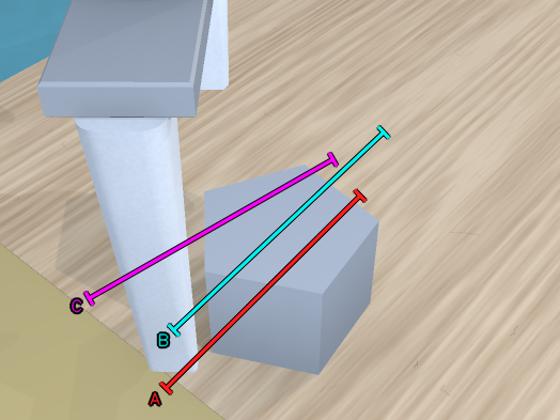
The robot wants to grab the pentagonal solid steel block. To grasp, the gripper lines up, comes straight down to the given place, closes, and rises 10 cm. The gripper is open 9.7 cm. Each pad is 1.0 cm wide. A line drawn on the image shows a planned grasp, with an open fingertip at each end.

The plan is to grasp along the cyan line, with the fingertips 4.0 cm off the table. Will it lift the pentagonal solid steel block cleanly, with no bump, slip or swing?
No
